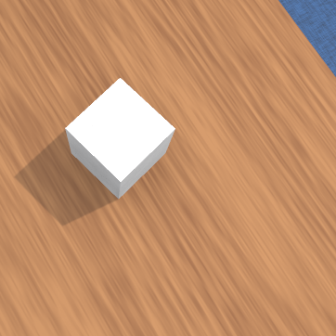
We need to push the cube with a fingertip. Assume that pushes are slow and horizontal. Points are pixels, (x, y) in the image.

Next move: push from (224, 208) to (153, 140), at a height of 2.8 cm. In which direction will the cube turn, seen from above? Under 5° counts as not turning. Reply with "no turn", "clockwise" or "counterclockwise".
counterclockwise
